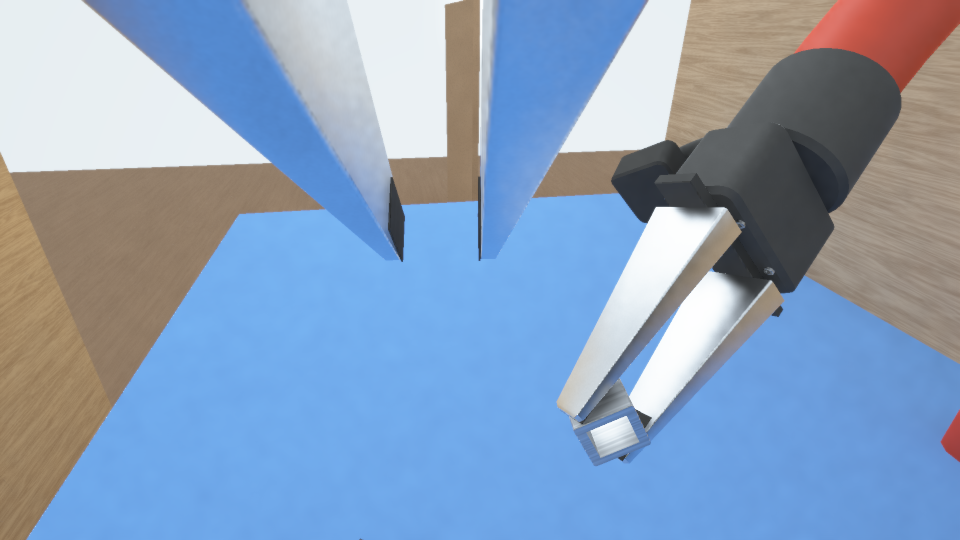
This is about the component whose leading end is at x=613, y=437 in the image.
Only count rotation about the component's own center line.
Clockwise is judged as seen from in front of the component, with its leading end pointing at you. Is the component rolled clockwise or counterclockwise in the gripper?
Clockwise

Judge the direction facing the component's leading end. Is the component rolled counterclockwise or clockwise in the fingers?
Clockwise

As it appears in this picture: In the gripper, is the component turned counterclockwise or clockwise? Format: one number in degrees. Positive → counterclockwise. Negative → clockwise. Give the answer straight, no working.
-14

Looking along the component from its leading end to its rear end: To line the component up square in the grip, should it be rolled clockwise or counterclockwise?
Counterclockwise
